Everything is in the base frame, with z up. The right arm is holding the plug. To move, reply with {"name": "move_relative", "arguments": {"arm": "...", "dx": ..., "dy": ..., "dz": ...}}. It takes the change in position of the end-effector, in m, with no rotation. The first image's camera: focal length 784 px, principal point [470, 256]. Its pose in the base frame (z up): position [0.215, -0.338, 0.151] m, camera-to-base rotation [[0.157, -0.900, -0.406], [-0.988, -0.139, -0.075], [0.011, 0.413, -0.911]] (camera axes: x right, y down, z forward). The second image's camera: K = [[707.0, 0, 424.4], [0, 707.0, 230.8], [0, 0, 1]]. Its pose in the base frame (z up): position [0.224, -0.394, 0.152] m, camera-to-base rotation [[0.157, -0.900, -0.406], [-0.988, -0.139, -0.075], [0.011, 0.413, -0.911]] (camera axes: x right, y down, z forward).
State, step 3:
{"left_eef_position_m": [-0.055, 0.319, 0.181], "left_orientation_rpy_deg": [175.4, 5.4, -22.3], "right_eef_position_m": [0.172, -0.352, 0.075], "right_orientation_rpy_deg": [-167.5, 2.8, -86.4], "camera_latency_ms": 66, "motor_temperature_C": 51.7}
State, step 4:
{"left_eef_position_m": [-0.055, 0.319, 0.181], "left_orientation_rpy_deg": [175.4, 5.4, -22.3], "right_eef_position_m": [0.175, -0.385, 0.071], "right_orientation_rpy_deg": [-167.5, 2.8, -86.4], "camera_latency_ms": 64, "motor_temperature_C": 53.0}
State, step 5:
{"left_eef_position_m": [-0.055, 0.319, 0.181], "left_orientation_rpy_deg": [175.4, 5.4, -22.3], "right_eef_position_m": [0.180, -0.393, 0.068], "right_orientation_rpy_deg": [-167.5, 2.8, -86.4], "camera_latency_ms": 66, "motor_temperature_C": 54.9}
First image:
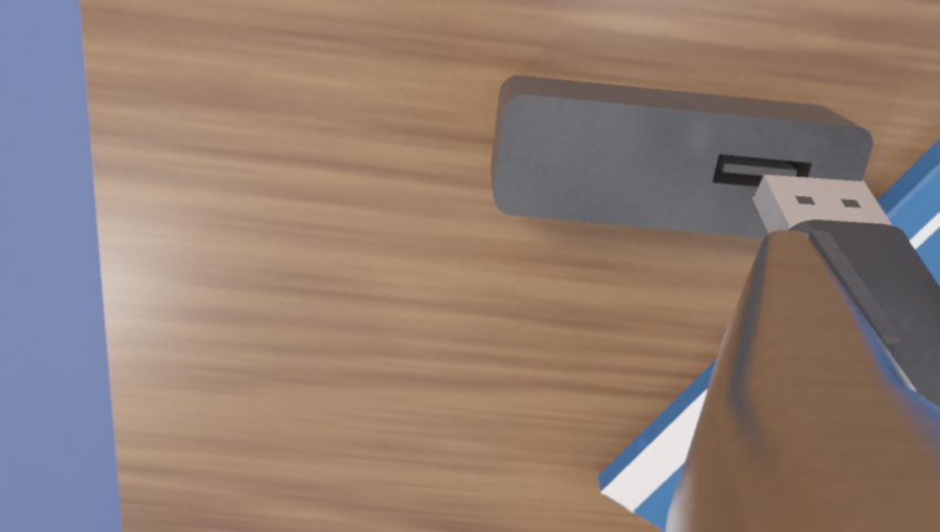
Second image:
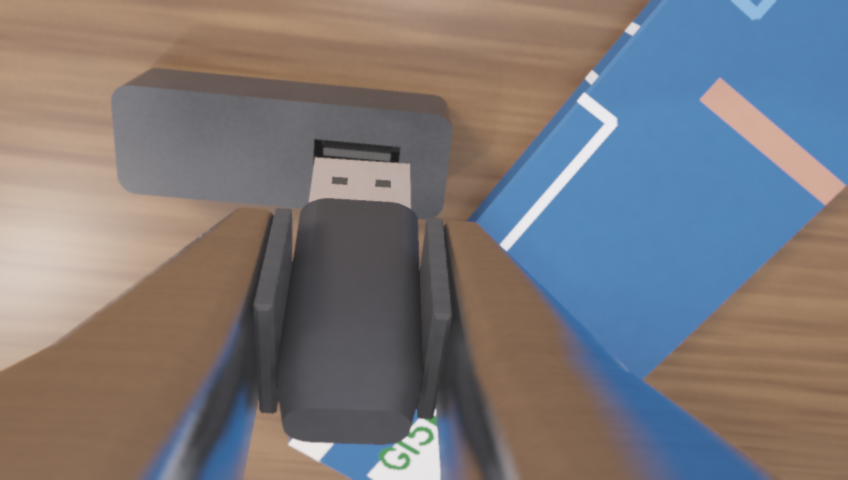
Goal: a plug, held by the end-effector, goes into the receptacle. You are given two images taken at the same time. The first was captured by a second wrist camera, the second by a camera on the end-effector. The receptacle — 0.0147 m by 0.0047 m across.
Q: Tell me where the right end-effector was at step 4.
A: [0.175, -0.385, 0.071]

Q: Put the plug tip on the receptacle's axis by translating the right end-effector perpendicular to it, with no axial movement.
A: {"name": "move_relative", "arguments": {"arm": "right", "dx": -0.002, "dy": 0.002, "dz": 0.000}}

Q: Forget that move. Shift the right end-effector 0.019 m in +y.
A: {"name": "move_relative", "arguments": {"arm": "right", "dx": 0.000, "dy": 0.019, "dz": 0.000}}

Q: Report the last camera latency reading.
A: 66 ms
